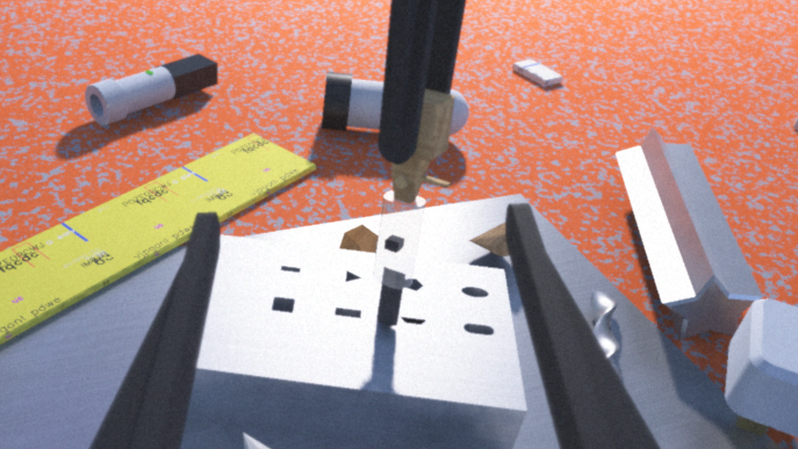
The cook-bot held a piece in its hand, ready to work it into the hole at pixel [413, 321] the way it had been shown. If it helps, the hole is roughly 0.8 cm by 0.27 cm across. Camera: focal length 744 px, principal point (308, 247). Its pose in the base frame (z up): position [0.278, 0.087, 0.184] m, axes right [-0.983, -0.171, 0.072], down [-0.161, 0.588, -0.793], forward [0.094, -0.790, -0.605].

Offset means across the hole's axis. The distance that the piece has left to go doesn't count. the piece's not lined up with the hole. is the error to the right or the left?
to the left
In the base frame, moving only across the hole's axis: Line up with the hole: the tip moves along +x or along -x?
-x
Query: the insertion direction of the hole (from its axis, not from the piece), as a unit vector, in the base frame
[0.00, 0.00, -1.00]
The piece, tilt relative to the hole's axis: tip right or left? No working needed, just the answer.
Right
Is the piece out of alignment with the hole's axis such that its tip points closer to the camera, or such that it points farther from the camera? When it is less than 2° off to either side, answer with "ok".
Closer
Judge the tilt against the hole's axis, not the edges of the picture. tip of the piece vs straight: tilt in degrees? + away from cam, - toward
-10°
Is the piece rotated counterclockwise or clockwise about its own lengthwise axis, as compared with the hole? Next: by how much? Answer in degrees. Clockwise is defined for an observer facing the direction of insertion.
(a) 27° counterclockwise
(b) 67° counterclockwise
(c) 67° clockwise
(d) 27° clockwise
d
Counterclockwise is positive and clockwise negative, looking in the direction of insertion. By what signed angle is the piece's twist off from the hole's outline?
-27°
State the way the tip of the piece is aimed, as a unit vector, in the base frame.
[-0.02, 0.17, -0.98]
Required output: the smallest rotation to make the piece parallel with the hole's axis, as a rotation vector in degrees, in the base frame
[-10, -1, 0]
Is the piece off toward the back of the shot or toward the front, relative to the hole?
Toward the front
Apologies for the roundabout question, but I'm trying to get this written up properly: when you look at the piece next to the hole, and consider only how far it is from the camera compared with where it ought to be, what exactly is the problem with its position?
It's too close to the camera
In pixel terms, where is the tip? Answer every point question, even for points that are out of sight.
(385, 322)
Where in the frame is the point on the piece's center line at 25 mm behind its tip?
(396, 253)
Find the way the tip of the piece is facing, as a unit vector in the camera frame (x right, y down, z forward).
[-0.08, 0.89, 0.46]
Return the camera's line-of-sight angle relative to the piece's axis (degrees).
58
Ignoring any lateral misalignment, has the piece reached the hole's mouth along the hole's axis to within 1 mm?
Yes
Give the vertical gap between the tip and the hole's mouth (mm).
0.6
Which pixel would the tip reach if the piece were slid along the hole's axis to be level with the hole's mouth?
(385, 324)
